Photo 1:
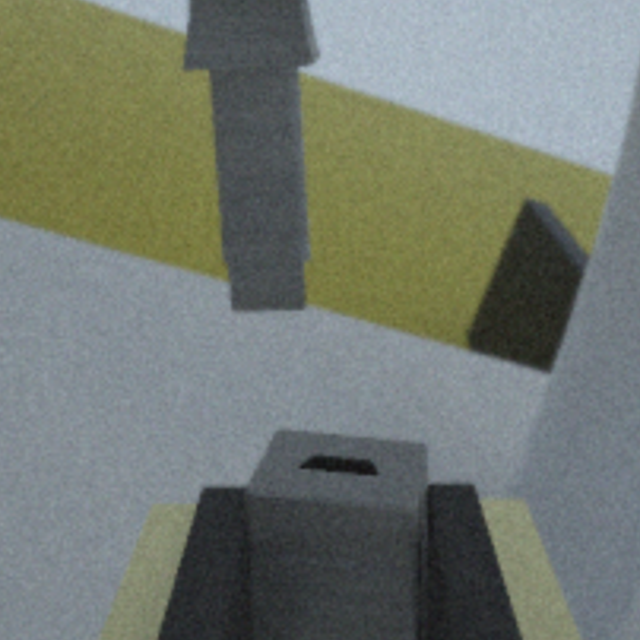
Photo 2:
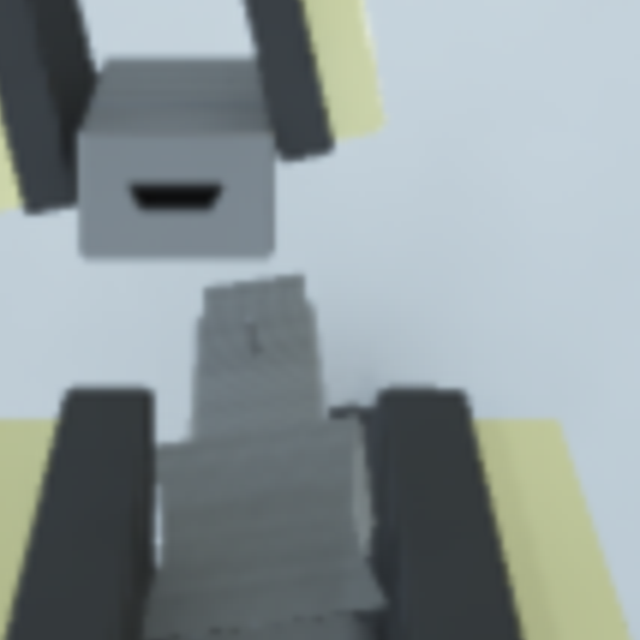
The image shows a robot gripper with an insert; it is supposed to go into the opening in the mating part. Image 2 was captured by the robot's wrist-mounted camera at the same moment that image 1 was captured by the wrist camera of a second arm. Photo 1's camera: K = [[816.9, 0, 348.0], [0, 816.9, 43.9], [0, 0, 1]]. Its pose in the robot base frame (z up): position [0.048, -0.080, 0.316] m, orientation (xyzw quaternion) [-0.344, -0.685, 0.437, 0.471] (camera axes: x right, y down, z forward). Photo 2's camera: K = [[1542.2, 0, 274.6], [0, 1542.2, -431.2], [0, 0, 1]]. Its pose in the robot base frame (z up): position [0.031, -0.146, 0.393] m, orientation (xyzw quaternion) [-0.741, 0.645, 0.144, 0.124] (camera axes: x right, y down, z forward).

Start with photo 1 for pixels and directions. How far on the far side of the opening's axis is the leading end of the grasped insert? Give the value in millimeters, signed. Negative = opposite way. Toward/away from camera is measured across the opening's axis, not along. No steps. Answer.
3
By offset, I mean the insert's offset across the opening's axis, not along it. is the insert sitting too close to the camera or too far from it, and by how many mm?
too far from the camera, 3 mm
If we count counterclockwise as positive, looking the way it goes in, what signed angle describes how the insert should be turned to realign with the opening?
-8°
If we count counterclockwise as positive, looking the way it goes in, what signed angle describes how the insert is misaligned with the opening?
8°
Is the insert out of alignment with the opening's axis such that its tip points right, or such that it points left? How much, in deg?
2 degrees right
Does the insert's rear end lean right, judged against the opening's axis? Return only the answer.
No
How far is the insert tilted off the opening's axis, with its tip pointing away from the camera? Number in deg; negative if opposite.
1
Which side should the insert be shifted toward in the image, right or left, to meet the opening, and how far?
Right, 8 mm
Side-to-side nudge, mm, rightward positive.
8 mm
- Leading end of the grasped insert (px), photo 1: (270, 307)
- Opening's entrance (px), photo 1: (340, 464)
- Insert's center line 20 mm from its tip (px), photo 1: (259, 144)
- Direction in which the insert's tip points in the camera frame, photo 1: [0.05, 0.99, 0.12]
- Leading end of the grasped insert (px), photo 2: (255, 291)
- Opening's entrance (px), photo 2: (175, 197)
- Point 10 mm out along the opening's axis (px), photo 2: (169, 242)
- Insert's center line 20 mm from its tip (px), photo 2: (258, 410)
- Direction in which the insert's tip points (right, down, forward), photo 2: [-0.03, 0.02, 1.00]
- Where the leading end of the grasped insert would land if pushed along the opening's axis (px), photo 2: (257, 201)
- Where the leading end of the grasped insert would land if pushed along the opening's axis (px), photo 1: (275, 456)
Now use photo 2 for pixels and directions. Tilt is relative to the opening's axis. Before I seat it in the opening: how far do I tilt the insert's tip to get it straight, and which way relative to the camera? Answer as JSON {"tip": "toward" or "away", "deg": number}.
{"tip": "toward", "deg": 2}
